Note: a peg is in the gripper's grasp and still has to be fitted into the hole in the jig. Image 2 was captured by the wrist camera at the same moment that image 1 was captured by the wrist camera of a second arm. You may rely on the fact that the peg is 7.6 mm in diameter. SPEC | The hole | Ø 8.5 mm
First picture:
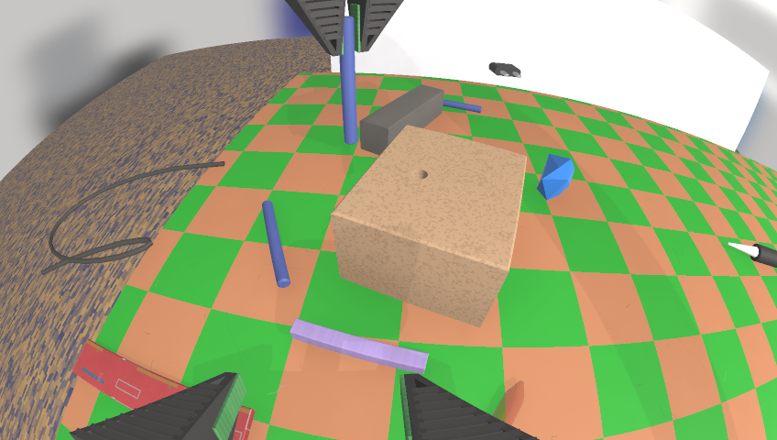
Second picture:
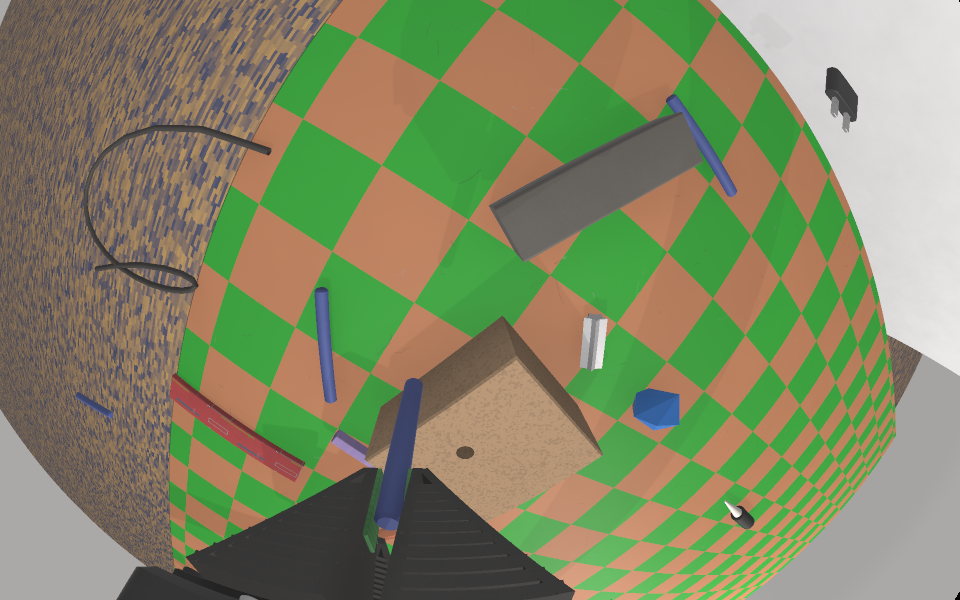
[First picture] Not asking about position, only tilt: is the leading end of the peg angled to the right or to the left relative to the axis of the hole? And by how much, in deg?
0.3° right

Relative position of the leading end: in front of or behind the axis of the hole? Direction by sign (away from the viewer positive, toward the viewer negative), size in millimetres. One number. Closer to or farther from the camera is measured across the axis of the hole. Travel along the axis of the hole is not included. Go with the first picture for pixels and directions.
26.4

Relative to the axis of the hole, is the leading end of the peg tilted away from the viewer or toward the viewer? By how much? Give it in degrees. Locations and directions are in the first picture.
0.9° toward

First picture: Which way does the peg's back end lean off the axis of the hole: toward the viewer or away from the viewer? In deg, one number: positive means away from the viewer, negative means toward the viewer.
0.9

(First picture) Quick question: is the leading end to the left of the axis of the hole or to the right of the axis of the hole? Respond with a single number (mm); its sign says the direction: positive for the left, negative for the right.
36.4
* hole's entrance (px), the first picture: (419, 173)
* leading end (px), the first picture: (351, 142)
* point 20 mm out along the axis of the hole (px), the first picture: (422, 139)
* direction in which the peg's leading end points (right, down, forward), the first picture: [-0.02, 0.73, 0.68]
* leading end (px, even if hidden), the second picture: (414, 384)
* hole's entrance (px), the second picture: (465, 452)
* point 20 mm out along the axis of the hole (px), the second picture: (466, 483)
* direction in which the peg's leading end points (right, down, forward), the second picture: [-0.05, -0.28, 0.96]
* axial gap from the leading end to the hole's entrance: 2.6 mm
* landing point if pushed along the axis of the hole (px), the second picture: (414, 381)
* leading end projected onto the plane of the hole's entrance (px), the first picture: (351, 146)
